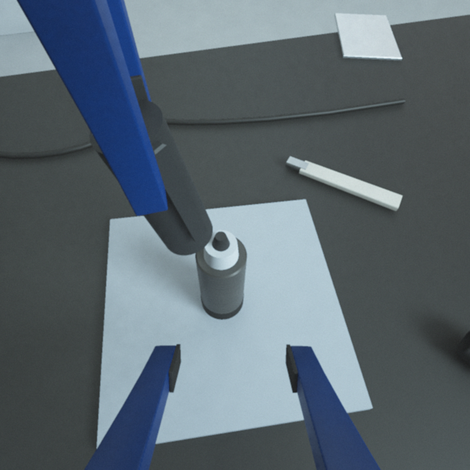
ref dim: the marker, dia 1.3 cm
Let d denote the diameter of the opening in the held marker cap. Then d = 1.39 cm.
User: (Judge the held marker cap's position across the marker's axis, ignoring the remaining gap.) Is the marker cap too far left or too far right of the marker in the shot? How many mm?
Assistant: Left, 11 mm
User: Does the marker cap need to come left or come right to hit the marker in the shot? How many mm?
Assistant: Right, 11 mm
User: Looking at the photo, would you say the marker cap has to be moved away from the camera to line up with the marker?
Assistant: Yes
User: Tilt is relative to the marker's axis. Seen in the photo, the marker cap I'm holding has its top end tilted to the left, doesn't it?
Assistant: Yes
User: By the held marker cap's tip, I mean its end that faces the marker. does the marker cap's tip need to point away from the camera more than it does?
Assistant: no
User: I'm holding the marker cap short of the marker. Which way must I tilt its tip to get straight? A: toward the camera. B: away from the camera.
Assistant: A
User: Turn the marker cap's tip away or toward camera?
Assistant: toward
